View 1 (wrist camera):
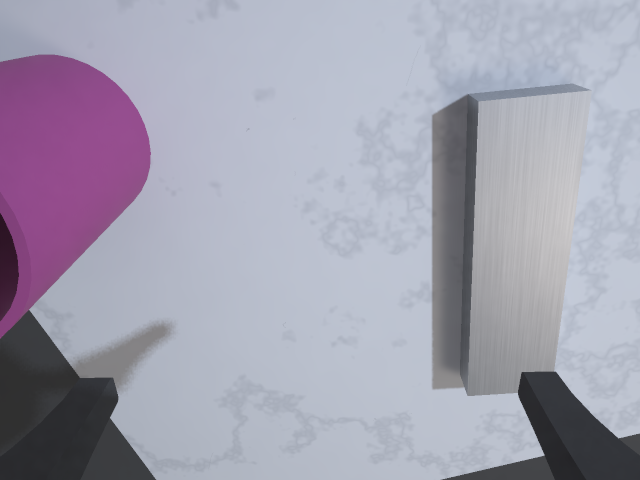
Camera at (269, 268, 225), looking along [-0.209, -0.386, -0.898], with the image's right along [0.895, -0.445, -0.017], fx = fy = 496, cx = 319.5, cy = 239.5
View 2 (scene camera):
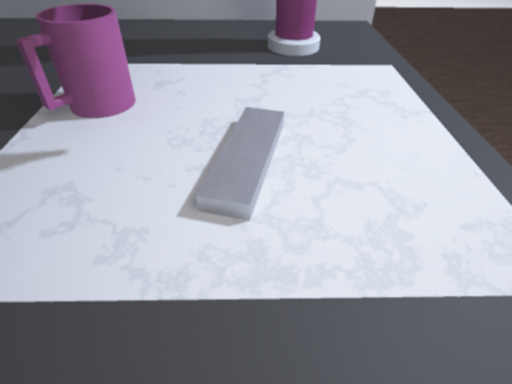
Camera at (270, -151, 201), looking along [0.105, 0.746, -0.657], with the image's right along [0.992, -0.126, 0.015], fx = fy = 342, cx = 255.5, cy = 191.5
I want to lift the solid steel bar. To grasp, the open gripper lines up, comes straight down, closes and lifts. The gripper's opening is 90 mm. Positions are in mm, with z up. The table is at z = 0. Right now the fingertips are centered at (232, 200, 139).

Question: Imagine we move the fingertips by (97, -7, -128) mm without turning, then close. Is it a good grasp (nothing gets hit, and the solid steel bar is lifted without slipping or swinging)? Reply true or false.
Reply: false

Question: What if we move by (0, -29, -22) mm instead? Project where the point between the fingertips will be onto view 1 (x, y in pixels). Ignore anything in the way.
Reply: (363, 402)

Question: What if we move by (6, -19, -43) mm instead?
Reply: (362, 325)

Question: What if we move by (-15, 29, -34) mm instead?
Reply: (219, 238)

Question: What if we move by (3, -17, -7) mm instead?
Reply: (357, 407)

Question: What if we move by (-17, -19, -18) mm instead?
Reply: (293, 407)

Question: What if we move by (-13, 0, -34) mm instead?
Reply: (278, 317)

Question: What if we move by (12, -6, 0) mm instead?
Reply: (374, 387)
